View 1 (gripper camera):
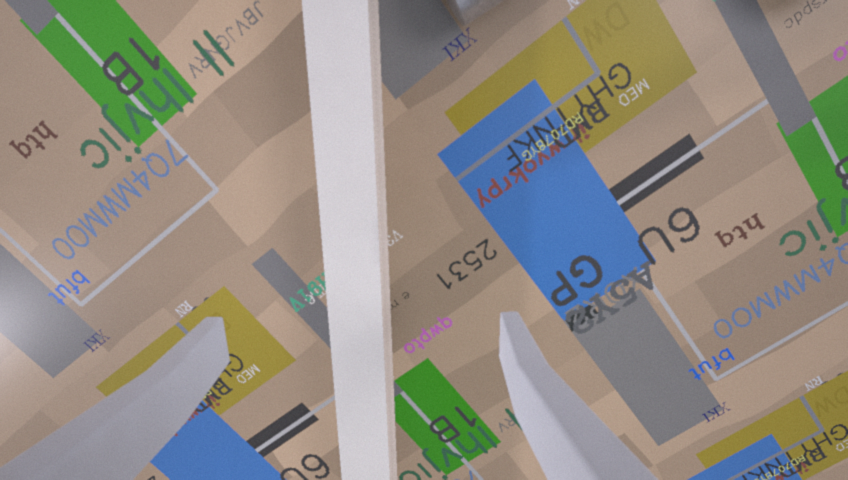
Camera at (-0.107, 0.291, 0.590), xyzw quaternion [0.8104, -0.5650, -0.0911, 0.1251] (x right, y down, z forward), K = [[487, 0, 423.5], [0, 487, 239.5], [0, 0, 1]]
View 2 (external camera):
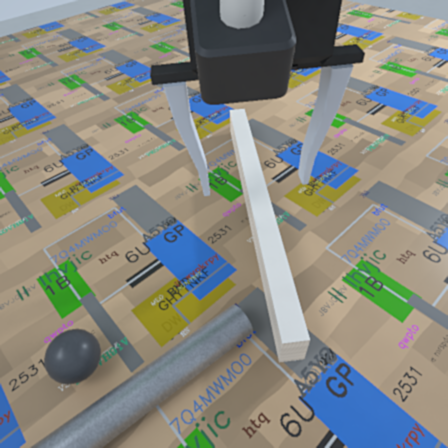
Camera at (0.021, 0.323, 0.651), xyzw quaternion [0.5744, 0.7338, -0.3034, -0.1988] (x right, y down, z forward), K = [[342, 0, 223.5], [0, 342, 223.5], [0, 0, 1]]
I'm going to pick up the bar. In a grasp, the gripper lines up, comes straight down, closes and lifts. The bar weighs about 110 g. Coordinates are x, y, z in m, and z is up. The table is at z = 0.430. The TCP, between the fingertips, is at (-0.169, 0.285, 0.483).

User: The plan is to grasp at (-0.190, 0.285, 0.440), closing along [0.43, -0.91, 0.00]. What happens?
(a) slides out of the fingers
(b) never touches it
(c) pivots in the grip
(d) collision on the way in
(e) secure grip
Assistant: e
